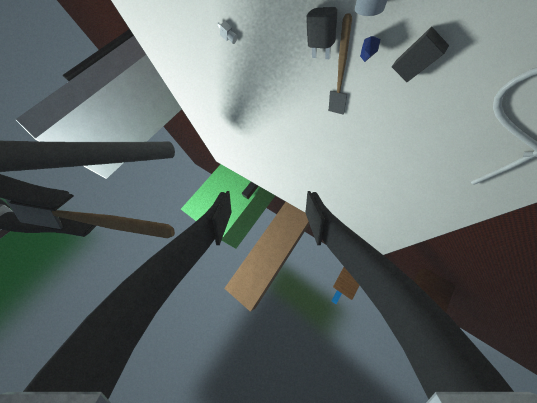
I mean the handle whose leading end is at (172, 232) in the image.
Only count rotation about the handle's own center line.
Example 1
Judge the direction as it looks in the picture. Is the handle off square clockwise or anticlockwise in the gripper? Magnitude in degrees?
clockwise, 18 degrees
